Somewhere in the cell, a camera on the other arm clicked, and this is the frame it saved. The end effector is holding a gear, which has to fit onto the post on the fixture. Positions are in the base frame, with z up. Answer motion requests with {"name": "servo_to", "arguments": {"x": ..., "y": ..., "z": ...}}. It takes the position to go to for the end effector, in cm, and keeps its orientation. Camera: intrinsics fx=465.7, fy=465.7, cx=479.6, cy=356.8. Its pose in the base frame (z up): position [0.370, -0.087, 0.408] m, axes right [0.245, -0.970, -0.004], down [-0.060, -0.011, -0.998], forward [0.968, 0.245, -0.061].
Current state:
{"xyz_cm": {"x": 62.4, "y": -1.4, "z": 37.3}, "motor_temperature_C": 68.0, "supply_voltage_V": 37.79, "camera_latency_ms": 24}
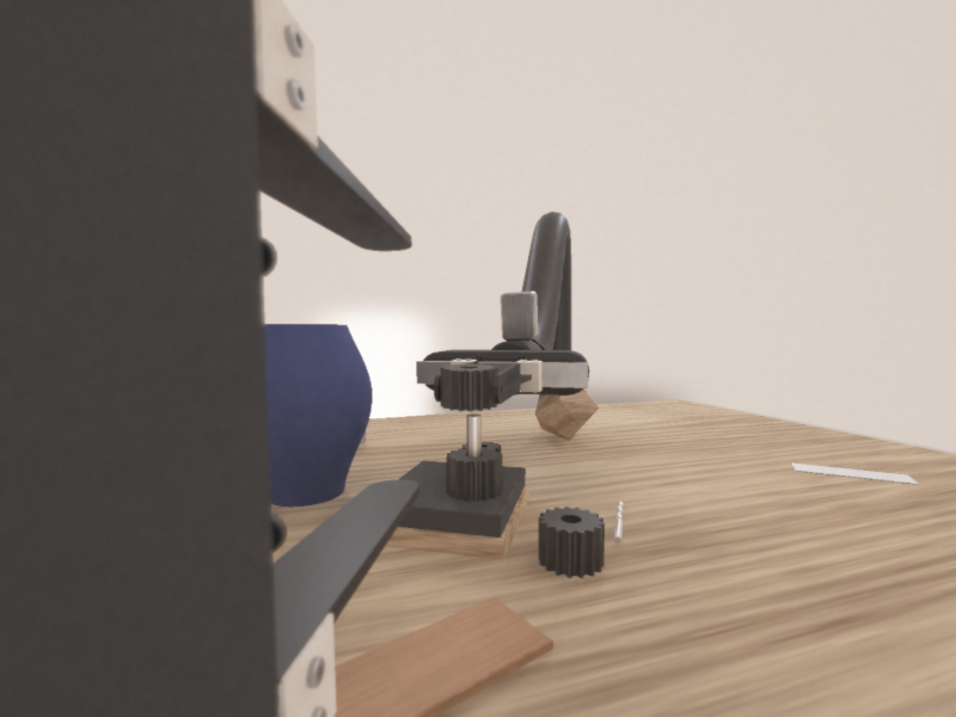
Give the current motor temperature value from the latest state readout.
68.0 C
